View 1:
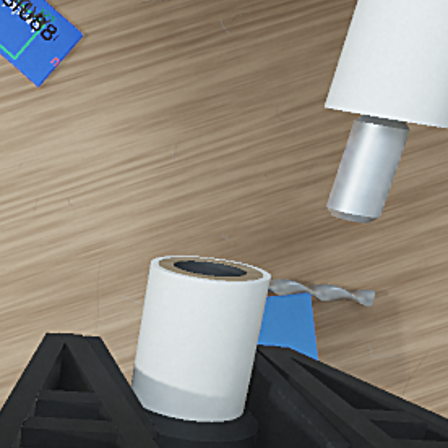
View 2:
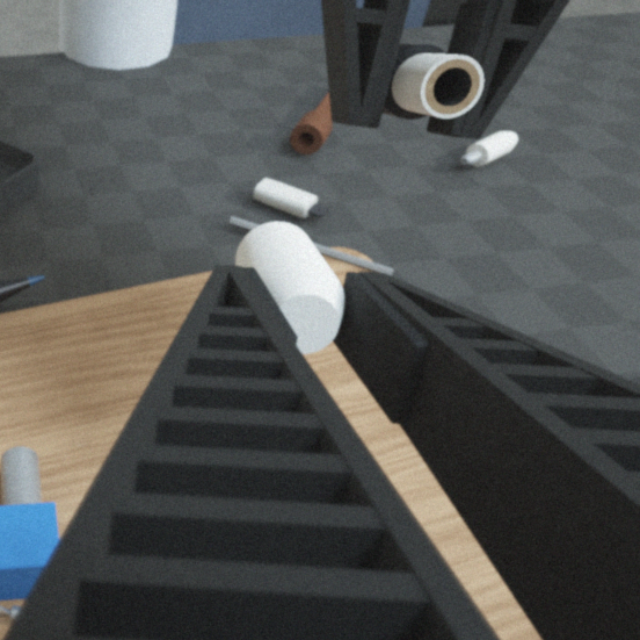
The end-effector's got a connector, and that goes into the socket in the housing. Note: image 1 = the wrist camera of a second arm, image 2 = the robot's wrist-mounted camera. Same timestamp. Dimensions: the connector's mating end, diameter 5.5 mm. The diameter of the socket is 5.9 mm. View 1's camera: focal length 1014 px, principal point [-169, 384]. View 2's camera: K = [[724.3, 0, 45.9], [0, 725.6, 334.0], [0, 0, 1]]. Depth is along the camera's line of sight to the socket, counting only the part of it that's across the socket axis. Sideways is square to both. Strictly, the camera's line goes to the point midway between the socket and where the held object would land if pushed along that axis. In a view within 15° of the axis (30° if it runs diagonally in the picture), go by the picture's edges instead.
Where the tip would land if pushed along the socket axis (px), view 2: [265, 241]
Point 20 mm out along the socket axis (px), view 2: [521, 96]
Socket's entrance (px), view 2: [452, 87]
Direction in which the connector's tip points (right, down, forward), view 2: [0.16, -0.37, 0.92]
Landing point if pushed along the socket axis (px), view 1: [349, 222]
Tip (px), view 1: [350, 219]
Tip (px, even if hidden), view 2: [266, 241]
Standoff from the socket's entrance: 0.4 mm

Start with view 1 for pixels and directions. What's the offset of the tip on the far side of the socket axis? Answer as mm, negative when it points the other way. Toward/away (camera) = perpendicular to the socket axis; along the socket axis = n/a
35.1

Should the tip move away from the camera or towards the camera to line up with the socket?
Towards
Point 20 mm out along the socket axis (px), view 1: [255, 17]
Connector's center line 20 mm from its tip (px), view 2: [282, 275]
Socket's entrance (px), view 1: [209, 268]

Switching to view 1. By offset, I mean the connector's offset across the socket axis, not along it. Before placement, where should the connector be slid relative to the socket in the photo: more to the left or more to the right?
It should be slid more to the left.

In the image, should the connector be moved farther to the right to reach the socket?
No

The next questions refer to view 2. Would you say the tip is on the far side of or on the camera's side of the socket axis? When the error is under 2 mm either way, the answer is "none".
Camera's side

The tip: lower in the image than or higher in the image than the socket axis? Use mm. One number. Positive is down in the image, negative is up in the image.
34.2

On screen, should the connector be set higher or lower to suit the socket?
higher
